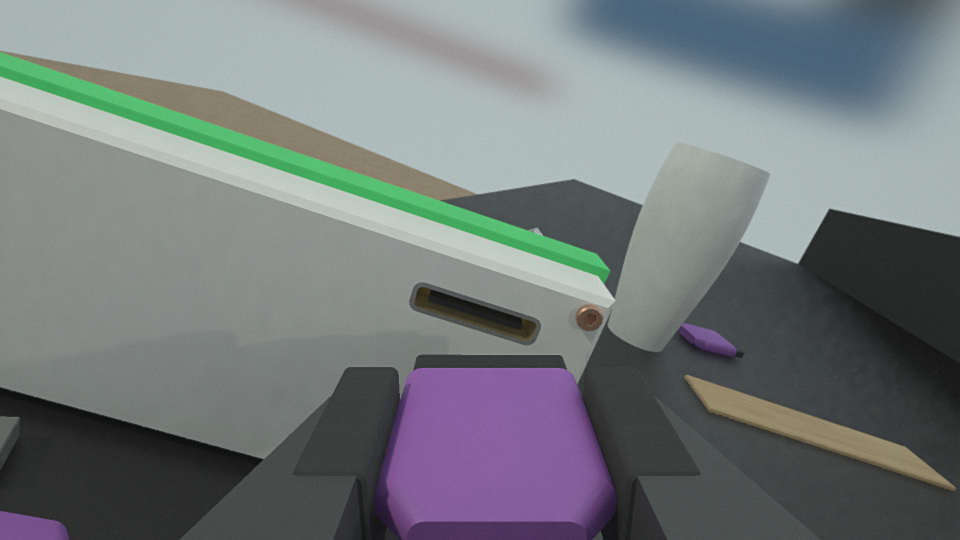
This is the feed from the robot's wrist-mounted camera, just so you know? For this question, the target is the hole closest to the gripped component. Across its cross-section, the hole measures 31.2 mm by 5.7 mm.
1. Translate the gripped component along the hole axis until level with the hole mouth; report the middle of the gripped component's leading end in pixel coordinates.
[487, 323]
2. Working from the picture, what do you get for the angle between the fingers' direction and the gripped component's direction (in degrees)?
0
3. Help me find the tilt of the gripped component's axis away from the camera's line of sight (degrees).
29
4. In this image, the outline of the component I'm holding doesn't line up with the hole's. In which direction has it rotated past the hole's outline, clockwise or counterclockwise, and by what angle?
Counterclockwise, 19°.
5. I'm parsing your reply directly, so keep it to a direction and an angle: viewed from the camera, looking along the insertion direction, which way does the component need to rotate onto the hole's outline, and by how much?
clockwise 19°
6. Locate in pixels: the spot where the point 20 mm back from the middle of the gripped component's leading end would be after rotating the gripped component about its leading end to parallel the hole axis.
[492, 423]
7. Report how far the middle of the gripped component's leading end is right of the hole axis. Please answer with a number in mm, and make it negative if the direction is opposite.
+3.0
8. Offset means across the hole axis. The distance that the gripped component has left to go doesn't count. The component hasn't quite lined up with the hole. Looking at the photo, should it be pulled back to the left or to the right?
It should be pulled back to the left.
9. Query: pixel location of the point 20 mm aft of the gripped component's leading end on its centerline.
[492, 422]
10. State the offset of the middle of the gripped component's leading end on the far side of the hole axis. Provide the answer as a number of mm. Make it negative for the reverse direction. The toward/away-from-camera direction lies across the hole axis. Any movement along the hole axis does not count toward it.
+2.5
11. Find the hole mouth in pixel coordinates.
[475, 314]
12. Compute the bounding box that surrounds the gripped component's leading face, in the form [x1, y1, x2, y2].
[415, 354, 563, 376]
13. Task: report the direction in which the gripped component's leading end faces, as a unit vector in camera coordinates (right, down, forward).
[0.00, -0.30, 0.95]
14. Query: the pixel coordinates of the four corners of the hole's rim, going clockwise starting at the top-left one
[419, 285], [538, 323], [530, 342], [412, 305]
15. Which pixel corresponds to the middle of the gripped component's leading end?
[489, 365]
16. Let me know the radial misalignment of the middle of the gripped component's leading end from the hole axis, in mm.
3.9
